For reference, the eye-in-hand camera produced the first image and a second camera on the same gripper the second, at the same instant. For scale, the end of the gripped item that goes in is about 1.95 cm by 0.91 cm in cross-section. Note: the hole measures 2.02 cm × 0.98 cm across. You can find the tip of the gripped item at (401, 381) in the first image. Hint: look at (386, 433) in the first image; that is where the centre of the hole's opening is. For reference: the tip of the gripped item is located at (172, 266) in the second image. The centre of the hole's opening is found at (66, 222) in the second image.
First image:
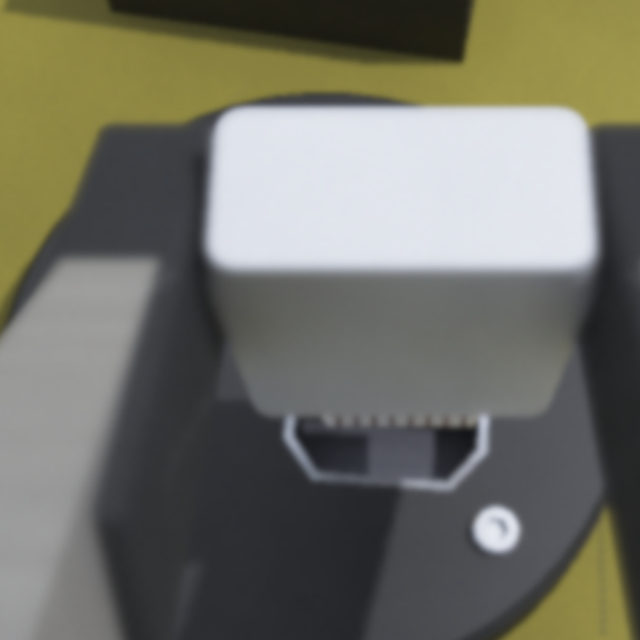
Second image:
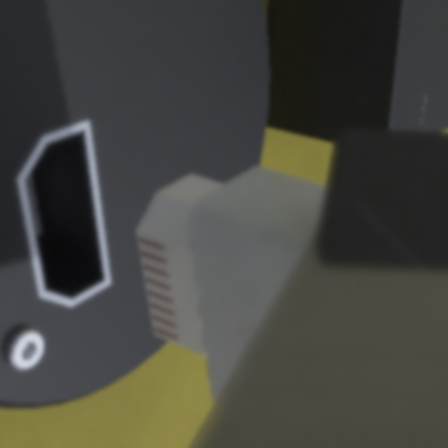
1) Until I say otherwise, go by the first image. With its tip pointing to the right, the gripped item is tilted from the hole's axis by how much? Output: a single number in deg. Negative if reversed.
0.2
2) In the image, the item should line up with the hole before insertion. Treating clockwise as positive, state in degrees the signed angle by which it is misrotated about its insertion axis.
-4.4°
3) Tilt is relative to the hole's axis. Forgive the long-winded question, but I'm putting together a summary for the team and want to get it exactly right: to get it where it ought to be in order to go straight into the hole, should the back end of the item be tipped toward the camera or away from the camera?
Away
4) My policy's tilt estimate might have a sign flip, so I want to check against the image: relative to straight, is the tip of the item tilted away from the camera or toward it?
The tip is tilted away from the camera.
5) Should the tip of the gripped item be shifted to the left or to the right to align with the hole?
left
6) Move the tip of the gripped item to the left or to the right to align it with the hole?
left
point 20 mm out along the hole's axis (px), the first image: (384, 364)
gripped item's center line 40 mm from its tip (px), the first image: (401, 201)
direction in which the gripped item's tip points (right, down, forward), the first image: [0.00, 0.41, 0.91]
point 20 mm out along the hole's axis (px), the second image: (205, 266)
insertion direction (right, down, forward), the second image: [-0.90, -0.29, 0.32]
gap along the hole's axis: 15.1 mm
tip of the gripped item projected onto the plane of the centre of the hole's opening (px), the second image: (70, 233)
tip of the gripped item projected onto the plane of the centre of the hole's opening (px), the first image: (400, 431)
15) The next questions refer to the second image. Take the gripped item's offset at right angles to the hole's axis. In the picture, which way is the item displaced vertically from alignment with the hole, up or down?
Down
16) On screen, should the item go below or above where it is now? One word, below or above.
above
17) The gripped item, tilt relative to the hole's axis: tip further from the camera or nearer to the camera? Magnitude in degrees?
further, 3.2 degrees
